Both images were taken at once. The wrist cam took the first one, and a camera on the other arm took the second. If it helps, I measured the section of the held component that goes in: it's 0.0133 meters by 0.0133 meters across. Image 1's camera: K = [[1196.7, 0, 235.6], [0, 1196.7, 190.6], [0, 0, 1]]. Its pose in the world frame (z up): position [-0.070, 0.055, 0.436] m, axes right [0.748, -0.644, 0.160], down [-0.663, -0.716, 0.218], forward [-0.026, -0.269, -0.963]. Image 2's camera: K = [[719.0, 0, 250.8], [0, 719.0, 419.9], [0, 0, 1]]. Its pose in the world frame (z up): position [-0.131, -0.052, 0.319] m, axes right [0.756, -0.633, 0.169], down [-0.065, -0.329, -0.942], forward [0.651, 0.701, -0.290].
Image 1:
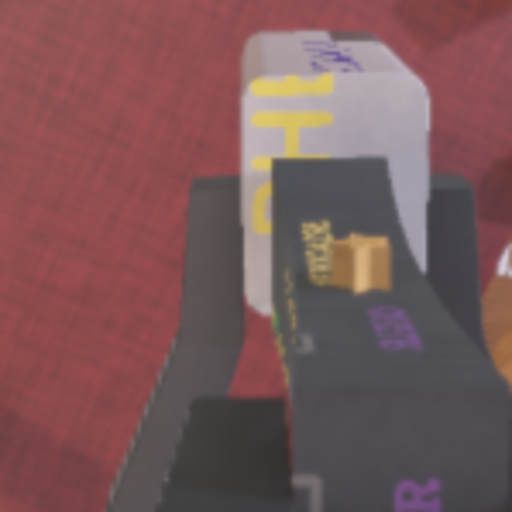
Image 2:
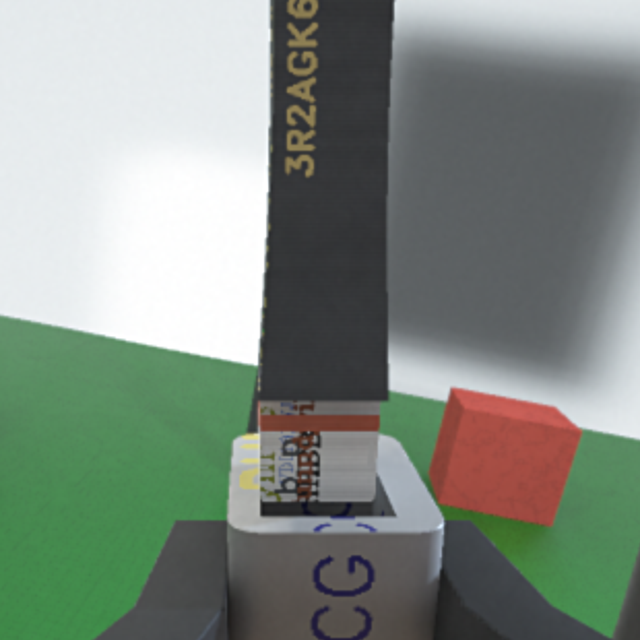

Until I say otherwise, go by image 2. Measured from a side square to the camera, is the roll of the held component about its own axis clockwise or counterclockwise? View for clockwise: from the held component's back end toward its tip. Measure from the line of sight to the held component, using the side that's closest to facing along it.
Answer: counterclockwise
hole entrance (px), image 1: [329, 235]
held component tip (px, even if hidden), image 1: [321, 215]
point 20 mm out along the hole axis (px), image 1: [340, 282]
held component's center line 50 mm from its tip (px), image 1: [355, 356]
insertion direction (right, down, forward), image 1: [0.01, -0.24, 0.97]
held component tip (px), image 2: [312, 480]
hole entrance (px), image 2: [322, 490]
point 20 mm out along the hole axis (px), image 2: [327, 326]
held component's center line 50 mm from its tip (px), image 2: [325, 33]
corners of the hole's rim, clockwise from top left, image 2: [259, 467], [375, 467], [397, 517], [260, 517]
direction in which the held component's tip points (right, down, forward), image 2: [0.00, 0.95, 0.31]
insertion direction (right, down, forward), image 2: [0.00, 0.95, 0.31]
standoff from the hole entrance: 0.2 mm
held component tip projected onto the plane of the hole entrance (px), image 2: [312, 481]
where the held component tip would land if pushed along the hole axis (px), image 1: [321, 215]
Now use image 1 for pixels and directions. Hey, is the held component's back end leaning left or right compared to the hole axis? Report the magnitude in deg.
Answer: 0.0 degrees
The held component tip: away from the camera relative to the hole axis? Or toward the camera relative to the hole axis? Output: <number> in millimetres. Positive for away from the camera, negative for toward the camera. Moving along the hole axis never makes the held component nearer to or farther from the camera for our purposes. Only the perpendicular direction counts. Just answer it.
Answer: -2.9
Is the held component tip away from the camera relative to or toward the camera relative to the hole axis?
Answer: toward
